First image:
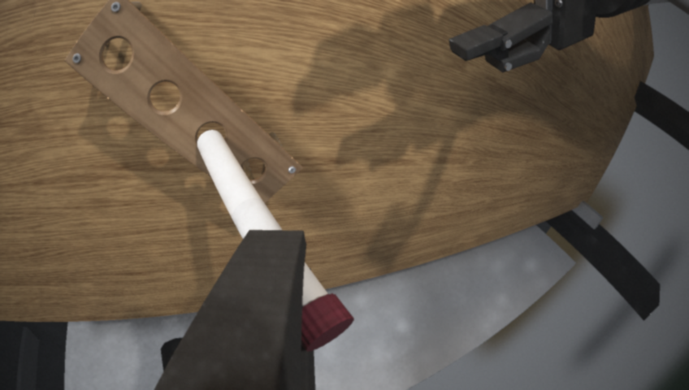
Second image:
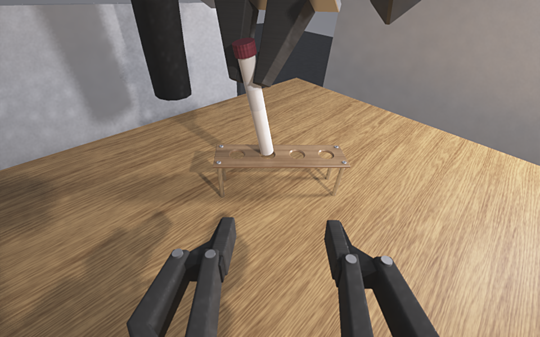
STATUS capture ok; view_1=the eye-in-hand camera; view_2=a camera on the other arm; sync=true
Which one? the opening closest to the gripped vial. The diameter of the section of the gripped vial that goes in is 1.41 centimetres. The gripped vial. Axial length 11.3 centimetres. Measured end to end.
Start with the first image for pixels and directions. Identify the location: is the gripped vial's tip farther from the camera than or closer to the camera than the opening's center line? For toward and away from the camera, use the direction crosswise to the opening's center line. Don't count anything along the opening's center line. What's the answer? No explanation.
farther
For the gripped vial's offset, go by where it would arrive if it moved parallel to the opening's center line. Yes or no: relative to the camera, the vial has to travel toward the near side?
Yes
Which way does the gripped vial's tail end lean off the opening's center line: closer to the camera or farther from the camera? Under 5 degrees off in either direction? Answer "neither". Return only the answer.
farther
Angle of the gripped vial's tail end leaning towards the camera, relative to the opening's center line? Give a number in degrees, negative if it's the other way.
-7
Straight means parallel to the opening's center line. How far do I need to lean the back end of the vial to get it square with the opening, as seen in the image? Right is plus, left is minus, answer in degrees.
-11°
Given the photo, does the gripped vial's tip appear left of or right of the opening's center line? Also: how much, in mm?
left, 1.4 mm
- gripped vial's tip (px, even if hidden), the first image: [209, 141]
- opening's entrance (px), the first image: [211, 137]
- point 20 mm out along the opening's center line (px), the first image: [214, 154]
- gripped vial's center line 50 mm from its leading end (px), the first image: [243, 202]
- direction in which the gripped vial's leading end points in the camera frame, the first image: [-0.59, -0.62, 0.52]
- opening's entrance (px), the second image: [267, 154]
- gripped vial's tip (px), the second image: [267, 151]
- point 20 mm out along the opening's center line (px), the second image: [268, 138]
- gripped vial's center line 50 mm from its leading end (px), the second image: [258, 112]
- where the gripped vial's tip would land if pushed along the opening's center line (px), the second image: [267, 153]
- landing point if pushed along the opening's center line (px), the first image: [209, 139]
